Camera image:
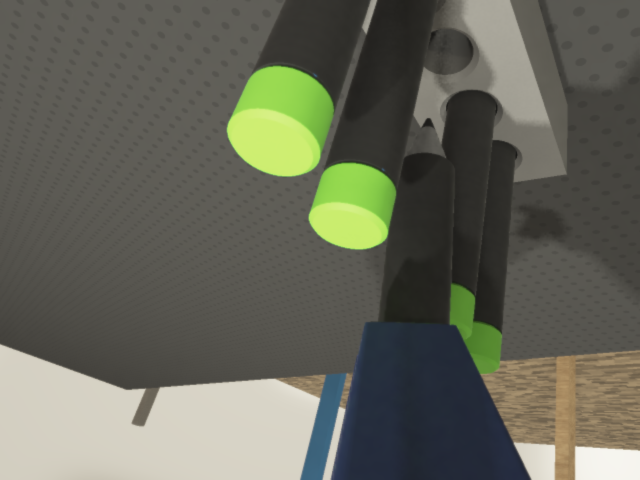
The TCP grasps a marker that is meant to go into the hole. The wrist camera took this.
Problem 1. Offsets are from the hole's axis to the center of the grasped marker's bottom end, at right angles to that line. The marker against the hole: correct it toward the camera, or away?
toward the camera

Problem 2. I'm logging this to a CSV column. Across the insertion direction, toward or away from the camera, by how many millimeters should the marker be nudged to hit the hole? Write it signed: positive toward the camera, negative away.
2.5

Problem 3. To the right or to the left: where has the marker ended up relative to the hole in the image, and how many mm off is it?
To the left, 1.0 mm

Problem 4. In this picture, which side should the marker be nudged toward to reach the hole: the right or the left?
It should be nudged toward the right.

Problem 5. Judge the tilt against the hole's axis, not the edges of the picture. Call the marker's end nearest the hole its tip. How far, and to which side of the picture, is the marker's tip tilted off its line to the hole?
5° to the left
